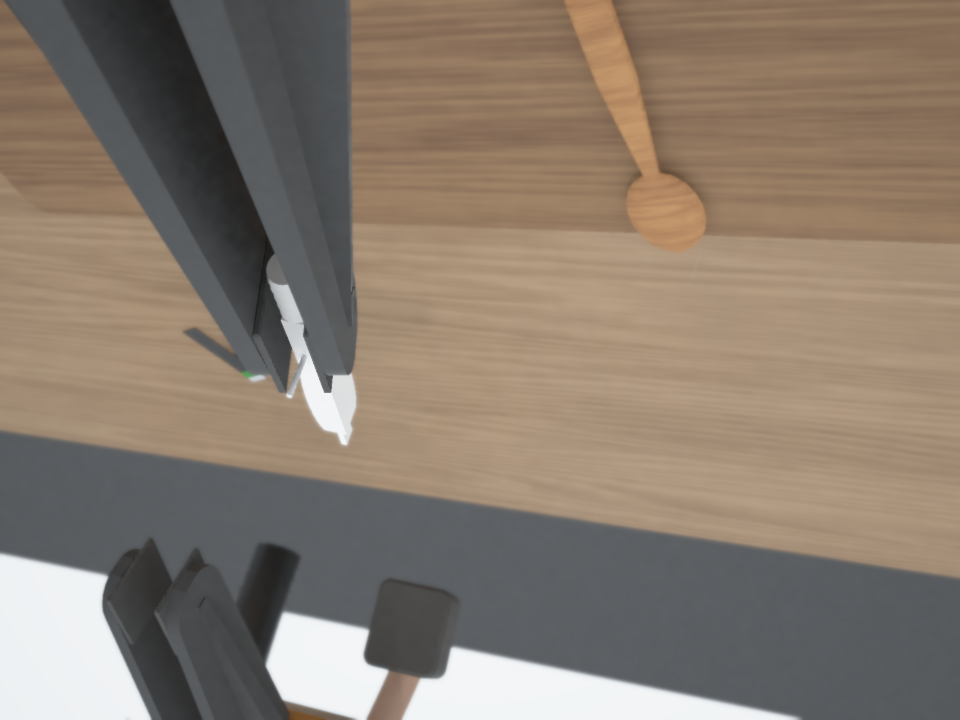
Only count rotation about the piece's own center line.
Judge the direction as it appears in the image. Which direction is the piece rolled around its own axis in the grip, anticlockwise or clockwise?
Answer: Clockwise
